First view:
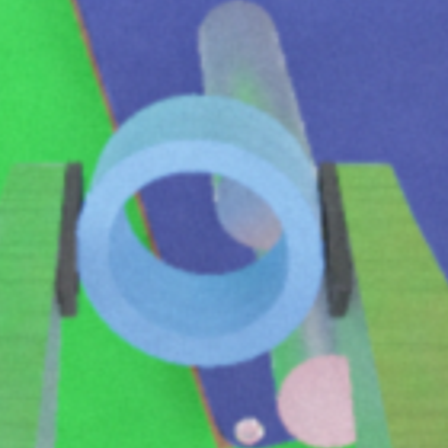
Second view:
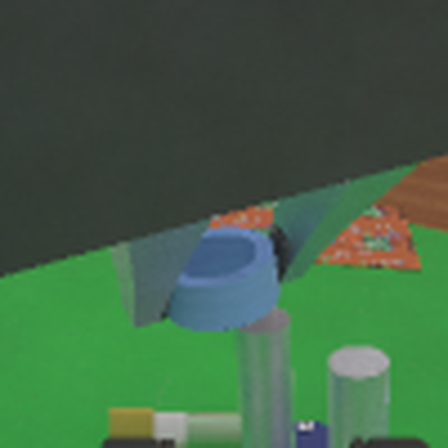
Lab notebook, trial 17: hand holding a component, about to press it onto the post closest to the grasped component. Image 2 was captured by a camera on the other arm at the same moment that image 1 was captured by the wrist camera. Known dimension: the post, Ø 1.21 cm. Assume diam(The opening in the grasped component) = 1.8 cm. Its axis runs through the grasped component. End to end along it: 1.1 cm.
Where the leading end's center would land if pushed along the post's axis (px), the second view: (224, 323)
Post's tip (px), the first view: (268, 200)
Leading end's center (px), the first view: (204, 199)
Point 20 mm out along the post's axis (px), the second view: (257, 234)
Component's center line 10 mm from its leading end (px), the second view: (215, 259)
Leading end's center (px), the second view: (222, 300)
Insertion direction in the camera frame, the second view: [0.08, 0.87, 0.48]
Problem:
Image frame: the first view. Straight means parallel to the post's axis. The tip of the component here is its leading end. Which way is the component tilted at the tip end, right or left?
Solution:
Right
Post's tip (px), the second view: (261, 319)
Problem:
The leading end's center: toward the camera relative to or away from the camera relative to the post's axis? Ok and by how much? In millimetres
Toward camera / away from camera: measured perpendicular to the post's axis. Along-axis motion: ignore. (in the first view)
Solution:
Toward, 4.1 mm
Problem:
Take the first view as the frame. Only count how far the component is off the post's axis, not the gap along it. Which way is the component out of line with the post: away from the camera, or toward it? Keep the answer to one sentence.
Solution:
It is out of line toward the camera.
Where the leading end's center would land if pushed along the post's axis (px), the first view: (203, 175)
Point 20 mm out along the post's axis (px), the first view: (288, 304)
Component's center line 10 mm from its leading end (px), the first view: (198, 250)
